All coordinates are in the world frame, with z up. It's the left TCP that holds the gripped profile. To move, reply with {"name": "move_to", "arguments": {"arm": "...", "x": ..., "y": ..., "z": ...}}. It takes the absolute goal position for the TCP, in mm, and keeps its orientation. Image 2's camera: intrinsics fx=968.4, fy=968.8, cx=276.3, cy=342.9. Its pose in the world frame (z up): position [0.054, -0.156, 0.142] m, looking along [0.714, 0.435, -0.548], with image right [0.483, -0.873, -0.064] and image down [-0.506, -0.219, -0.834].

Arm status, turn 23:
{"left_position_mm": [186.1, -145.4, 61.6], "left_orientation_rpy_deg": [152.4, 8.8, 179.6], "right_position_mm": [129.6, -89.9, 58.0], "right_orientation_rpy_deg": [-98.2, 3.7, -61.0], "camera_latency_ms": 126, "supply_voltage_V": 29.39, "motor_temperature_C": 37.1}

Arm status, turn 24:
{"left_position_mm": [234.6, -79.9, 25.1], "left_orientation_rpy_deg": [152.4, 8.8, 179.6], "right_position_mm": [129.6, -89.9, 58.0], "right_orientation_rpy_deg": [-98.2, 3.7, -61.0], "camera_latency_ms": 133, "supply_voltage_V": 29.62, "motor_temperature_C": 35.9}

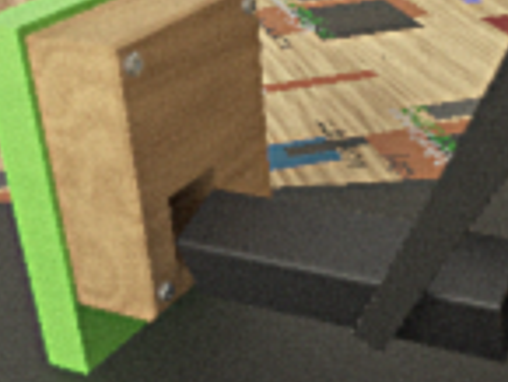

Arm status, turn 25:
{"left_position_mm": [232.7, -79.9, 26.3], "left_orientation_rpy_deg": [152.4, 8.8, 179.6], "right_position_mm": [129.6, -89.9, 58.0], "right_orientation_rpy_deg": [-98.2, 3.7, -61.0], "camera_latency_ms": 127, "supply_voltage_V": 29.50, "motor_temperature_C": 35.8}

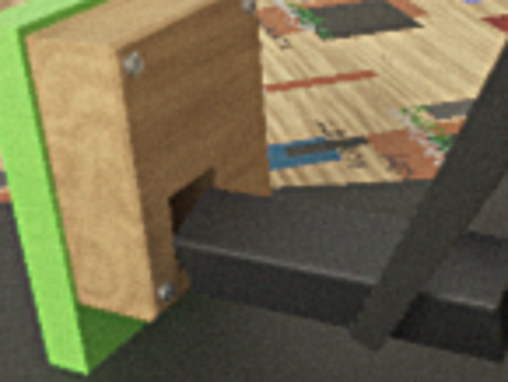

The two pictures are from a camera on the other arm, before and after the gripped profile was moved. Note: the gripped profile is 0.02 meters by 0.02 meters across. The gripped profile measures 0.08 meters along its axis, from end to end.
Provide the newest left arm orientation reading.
[152.4, 8.8, 179.6]

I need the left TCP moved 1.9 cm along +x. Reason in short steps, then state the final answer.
Now at [232.7, -79.9, 26.3]
Move by [19.0, 0.0, 0.0]
x: 232.7 + 19.0 = 251.7
y: -79.9 + 0.0 = -79.9
z: 26.3 + 0.0 = 26.3
So: {"name": "move_to", "arguments": {"arm": "left", "x": 251.7, "y": -79.9, "z": 26.3}}

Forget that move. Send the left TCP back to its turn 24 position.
{"name": "move_to", "arguments": {"arm": "left", "x": 234.6, "y": -79.9, "z": 25.1}}
